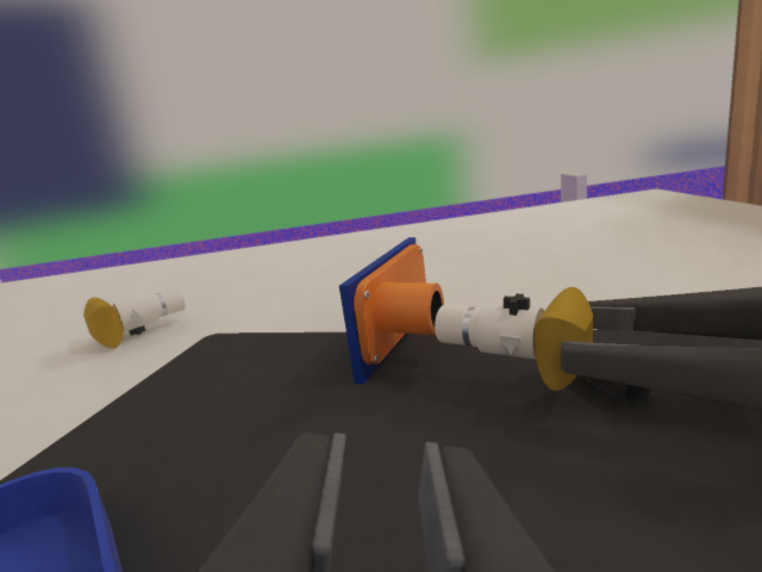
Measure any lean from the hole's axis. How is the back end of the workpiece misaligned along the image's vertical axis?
Tilted down
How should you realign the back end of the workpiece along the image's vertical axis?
Tilt it up
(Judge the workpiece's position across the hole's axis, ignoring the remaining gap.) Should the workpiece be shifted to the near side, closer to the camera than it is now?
No
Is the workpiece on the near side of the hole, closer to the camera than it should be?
Yes
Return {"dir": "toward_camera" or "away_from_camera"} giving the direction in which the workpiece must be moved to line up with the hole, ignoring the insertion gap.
{"dir": "away_from_camera"}
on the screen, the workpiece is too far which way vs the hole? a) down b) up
a
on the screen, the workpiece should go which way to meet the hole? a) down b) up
b
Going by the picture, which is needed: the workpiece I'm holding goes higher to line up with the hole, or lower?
higher
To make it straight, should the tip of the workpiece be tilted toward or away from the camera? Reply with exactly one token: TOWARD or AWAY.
TOWARD
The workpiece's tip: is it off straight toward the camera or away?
Away, by 8°.
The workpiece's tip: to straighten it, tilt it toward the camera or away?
Toward, by 8°.
